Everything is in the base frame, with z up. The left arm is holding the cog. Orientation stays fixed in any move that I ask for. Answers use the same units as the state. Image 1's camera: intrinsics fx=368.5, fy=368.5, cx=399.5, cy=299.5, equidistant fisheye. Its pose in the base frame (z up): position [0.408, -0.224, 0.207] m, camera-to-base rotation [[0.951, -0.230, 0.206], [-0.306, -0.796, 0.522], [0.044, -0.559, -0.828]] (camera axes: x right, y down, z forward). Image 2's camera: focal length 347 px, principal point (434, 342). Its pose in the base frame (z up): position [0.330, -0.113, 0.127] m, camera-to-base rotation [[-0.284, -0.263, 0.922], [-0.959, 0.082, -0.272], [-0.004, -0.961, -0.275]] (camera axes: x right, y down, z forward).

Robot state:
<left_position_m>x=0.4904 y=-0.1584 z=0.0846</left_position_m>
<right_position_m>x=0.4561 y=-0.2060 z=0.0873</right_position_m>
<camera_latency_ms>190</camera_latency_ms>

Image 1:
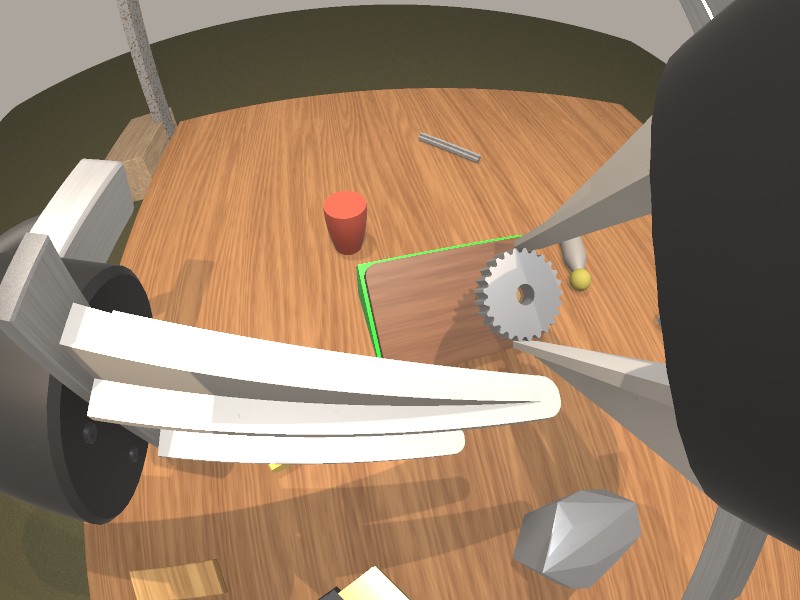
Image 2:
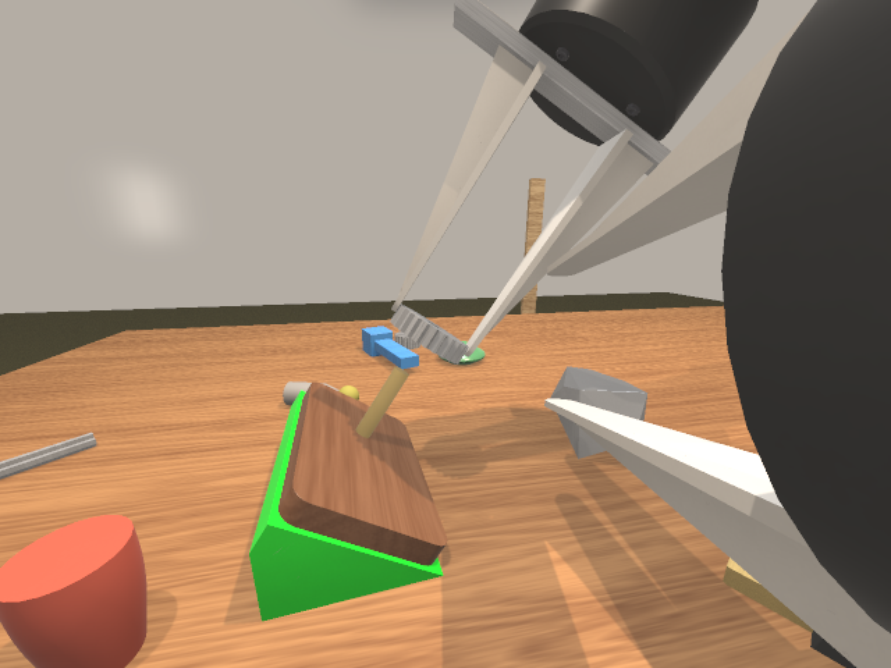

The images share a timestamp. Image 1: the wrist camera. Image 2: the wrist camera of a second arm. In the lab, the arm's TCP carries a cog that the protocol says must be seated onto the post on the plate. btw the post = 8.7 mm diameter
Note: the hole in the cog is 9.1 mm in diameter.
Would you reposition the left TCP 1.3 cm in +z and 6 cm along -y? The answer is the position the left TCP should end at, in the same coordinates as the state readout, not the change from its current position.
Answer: x=0.4904 y=-0.2184 z=0.0976
